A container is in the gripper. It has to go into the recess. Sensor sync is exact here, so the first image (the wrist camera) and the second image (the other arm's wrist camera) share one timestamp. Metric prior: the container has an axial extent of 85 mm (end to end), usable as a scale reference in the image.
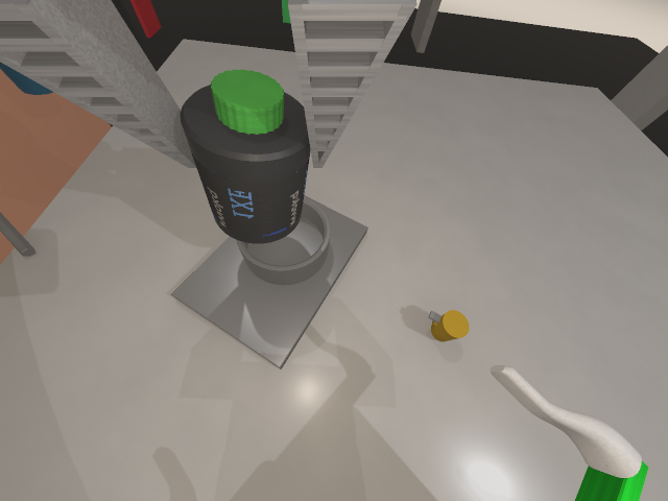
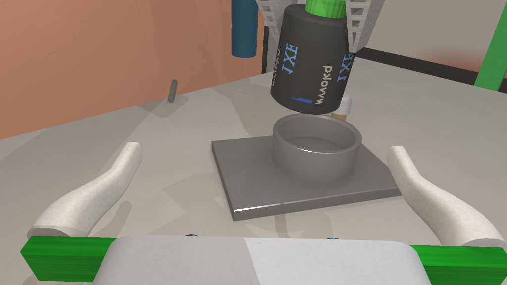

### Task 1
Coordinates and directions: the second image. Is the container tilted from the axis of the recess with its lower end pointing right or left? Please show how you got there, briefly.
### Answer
Lower end at (304,98)
50 mm back along its center line: (317,42)
If it were straight, that would be at (312,41)
The difference has a component of 6.0 px right
At about 1.25 px/mm, that's 6.0 / 1.25 = 4.8 mm
Its tail end leans asin(4.8 / 50) = 6° that way, so its lower end points left
Answer: left
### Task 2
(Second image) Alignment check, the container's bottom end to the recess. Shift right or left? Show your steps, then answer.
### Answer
Lower end at (304,98), recess at (317,130)
Gap along the axis ≈ 27.3 mm
Pushed straight in, it lands at (301,125)
Its miss has a component of 16.5 px left
Scale that way ≈ 1.1 px/mm
Offset = 16.5 / 1.1 = 15.0 mm
Answer: right
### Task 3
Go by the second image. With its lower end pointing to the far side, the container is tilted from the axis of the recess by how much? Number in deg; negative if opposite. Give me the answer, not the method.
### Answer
4
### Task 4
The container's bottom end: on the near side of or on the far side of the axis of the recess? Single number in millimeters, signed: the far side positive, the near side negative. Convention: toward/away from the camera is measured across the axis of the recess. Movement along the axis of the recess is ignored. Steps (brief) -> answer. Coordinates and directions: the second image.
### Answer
The second image: lower end at (304,98), recess at (317,130)
The first image: lower end at (259,209), recess at (284,228)
Let g be the gap along the axis, d the offset away from the second image's camera, and s the offset to the right in the second image
s ≈ -15.0 mm
In the second image it looks 26.8 mm out along the axis: 0.9 g + 0.44 d + 0.01 s = 26.8
In the first image it looks 16.0 mm out along the axis: 0.59 g + 0.76 d + 0.28 s = 16.0
Solving: g = 27.3 mm, d = 5.4 mm
Answer: 5.4
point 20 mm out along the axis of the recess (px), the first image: (282,213)
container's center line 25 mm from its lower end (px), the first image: (257,185)
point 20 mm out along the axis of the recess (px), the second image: (320,110)
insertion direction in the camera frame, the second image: [-0.04, 0.88, 0.48]
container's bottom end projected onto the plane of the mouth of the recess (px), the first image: (264,230)
